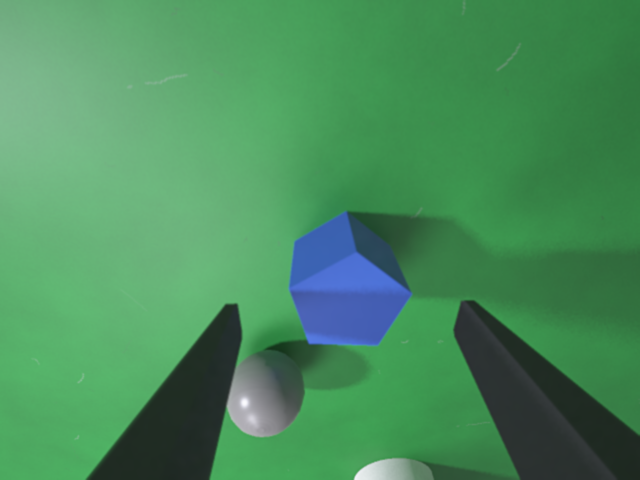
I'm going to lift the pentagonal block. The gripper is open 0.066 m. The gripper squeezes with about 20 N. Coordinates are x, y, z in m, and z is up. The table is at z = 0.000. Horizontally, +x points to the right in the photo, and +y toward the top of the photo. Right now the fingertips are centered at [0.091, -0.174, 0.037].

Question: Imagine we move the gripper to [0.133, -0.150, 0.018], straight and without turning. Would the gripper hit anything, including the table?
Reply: Yes
